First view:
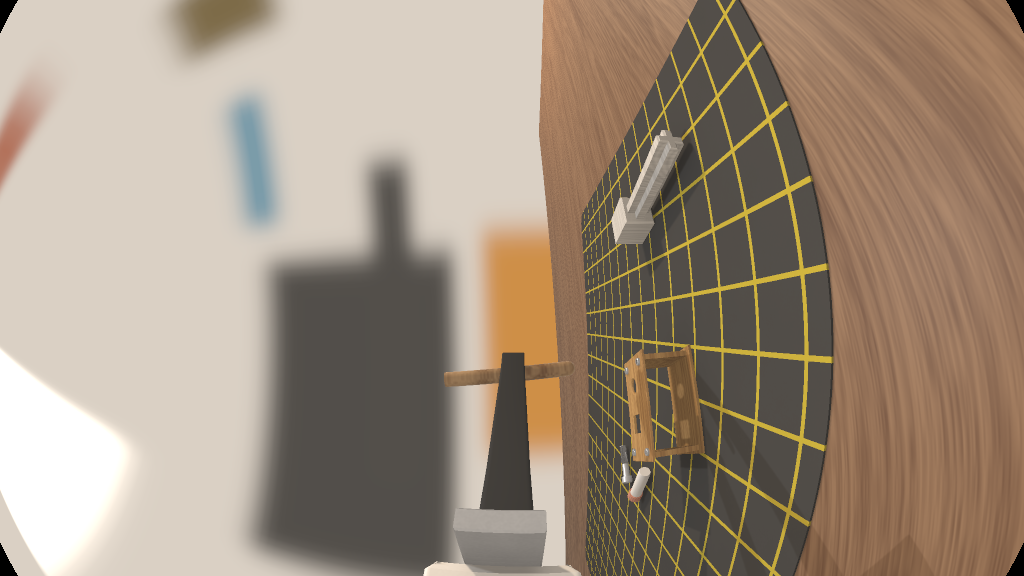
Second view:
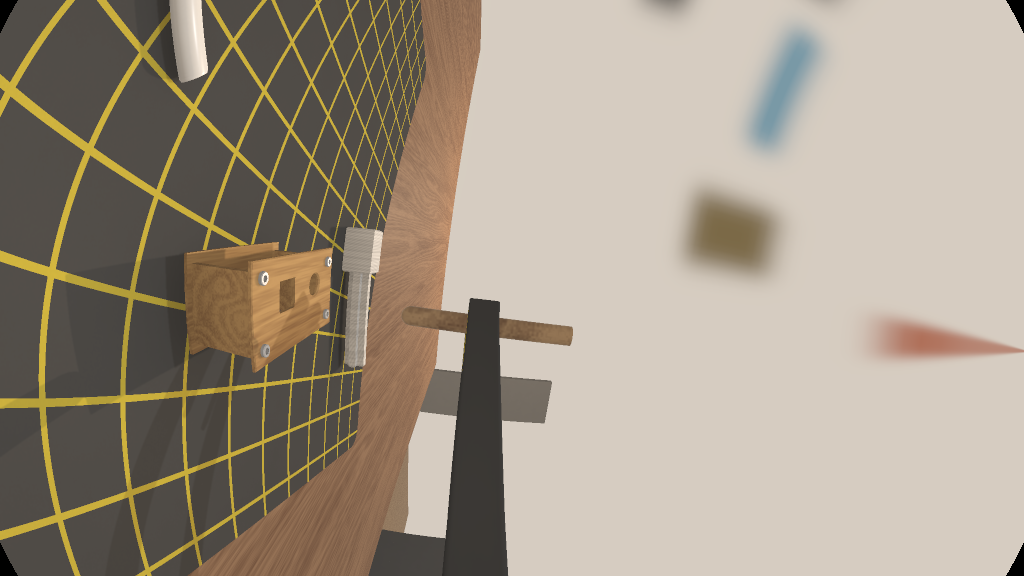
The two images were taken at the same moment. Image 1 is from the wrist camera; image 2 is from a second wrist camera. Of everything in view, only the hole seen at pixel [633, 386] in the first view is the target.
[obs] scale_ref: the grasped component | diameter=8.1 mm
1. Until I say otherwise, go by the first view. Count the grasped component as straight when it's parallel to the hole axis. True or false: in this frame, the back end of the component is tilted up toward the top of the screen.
False

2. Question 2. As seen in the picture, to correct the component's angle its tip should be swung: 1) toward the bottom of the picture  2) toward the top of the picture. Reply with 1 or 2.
1

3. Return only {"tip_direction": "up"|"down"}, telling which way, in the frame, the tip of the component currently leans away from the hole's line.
{"tip_direction": "up"}

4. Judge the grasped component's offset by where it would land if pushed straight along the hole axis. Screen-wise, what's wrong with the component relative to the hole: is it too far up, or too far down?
It's too far up on the screen.

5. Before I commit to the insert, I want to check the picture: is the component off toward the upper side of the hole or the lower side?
It's off toward the upper side in the picture.

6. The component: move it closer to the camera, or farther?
Farther

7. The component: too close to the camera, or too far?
Too close
